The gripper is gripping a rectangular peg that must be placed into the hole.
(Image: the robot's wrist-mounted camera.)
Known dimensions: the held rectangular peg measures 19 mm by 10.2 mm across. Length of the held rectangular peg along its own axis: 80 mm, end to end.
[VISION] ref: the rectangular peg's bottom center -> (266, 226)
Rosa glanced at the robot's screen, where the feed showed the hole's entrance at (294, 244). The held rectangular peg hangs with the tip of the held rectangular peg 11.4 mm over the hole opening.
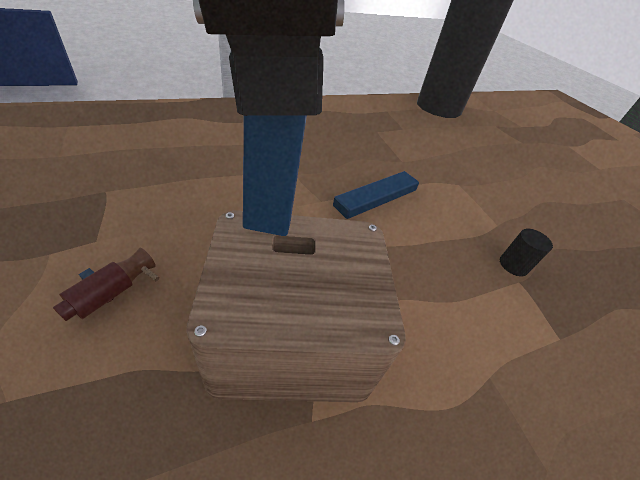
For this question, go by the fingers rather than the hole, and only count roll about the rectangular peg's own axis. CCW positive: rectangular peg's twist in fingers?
-9°

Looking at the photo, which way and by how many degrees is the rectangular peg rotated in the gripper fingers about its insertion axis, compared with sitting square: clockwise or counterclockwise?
clockwise, 9°

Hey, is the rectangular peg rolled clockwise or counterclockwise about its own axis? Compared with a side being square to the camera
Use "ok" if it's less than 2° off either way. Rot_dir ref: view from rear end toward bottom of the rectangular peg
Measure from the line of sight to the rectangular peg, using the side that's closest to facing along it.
clockwise

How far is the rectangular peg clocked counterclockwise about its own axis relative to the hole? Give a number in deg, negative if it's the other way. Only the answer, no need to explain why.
-7

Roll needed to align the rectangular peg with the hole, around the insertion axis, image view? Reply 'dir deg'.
ccw 7

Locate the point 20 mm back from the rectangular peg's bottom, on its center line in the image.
(269, 188)

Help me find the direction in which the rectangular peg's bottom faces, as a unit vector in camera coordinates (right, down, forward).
[-0.17, 0.68, 0.71]

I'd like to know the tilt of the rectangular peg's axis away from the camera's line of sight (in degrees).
46°

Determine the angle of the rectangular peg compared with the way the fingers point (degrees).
8°

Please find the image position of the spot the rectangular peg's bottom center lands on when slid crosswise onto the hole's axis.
(296, 226)

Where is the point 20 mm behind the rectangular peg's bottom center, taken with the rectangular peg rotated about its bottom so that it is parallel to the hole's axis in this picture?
(267, 188)

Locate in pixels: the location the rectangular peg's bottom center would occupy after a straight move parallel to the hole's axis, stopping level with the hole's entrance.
(266, 244)

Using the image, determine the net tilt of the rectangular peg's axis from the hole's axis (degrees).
2°
